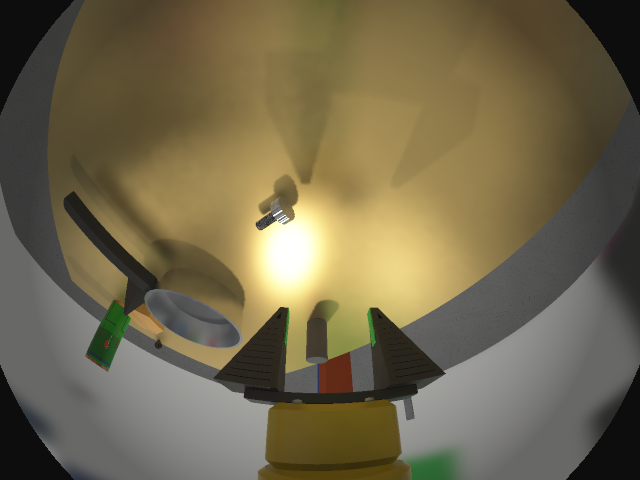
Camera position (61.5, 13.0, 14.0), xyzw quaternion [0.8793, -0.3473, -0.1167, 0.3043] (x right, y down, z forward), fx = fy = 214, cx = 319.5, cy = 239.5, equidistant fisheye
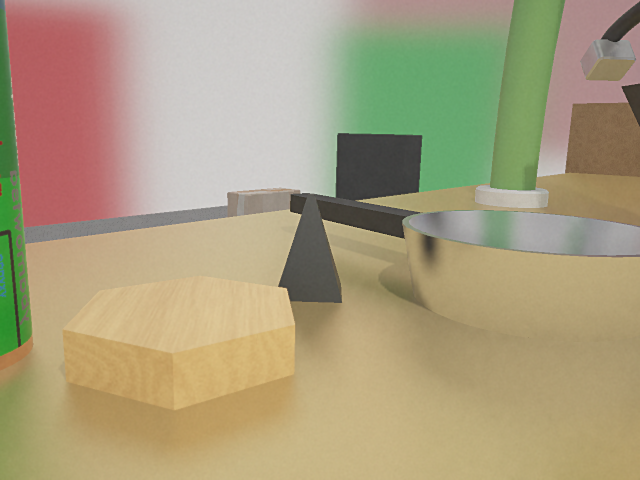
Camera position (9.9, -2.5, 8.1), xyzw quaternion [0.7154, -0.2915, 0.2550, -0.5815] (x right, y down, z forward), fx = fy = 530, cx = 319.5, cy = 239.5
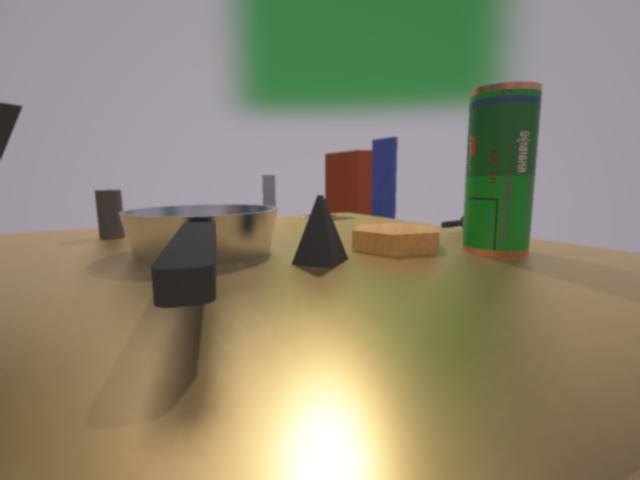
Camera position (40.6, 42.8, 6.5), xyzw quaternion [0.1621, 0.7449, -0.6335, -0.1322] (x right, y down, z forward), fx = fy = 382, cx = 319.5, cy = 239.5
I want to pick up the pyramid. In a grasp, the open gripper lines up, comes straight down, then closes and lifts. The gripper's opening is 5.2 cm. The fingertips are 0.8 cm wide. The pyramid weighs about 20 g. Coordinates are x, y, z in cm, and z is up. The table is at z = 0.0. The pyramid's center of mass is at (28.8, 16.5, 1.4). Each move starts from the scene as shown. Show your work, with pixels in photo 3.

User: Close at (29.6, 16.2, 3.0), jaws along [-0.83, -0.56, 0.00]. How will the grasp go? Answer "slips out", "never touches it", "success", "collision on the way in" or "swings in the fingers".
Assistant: Open fingertips: (289, 228) and (326, 220)
Their height above the table: 3.0 cm
Way in: clear.
The fingers overlap it by 1.8 cm from their tips.
Width at the pads: 1.6 cm
Once gripped, the pads press on it about 20° from head-on.
Weight: about 20 g
Center of mass: (320, 243), 0.6 cm horizontally from the middle of where it's gripped
The pads can hold that.
Answer: success

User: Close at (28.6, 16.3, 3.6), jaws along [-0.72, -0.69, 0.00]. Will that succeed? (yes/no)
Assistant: Open fingertips: (308, 218) and (333, 212)
Their height above the table: 3.6 cm
Way in: clear.
The fingers overlap it by 1.5 cm from their tips.
Width at the pads: 1.2 cm
Once gripped, the pads press on it about 15° from head-on.
Weight: about 20 g
Center of mass: (320, 243), 0.0 cm horizontally from the middle of where it's gripped
The pads can hold that.
Answer: yes
